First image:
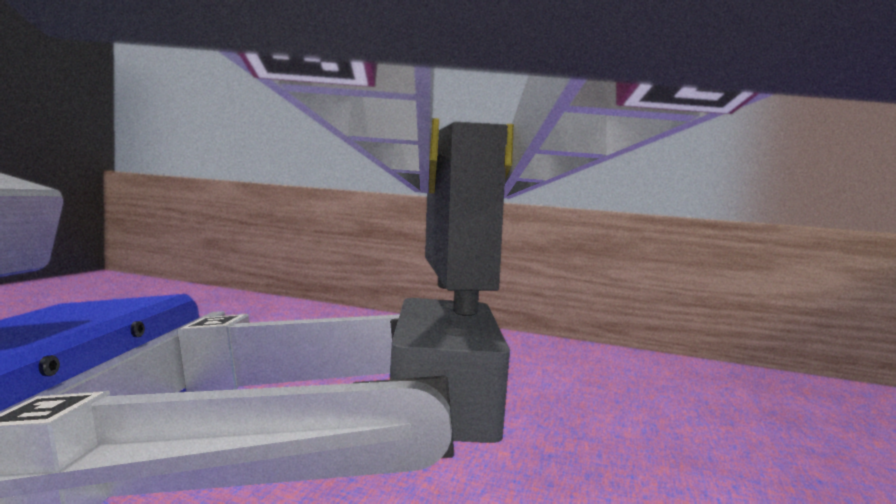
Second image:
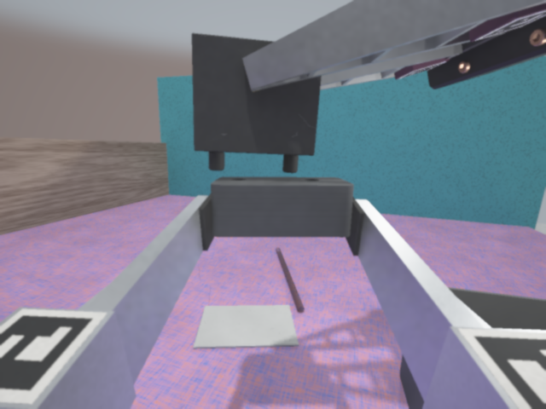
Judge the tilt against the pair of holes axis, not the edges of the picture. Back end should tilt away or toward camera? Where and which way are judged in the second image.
away
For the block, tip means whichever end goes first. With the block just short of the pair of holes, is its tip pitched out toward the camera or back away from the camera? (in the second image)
Back away from the camera
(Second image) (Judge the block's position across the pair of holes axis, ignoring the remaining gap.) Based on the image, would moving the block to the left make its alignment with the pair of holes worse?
Yes
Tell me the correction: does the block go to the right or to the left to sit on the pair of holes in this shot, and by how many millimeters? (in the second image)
To the right, 8.2 millimeters
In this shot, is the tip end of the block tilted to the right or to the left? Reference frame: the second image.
It's tilted to the left.
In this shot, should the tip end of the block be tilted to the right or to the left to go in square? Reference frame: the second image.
It should be tilted to the right.
